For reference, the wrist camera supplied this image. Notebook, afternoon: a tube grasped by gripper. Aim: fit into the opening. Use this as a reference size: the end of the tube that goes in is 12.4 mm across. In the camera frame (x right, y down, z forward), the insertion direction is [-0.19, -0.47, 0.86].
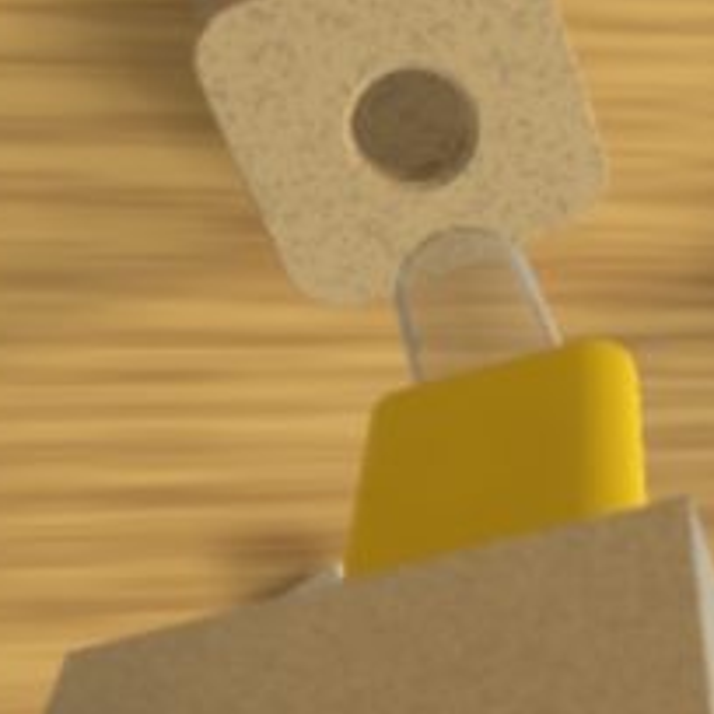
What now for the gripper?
It's lined up and straight, so slide it straight in.
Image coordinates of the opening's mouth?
[411, 129]
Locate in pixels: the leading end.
[462, 288]
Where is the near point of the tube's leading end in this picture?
[444, 233]
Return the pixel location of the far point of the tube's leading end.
[479, 340]
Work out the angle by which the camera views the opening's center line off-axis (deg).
21
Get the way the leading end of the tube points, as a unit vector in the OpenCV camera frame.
[-0.19, -0.47, 0.86]
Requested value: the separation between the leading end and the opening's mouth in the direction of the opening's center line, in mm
41.4
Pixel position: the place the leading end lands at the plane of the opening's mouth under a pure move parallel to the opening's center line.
[411, 129]
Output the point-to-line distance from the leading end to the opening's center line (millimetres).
0.0
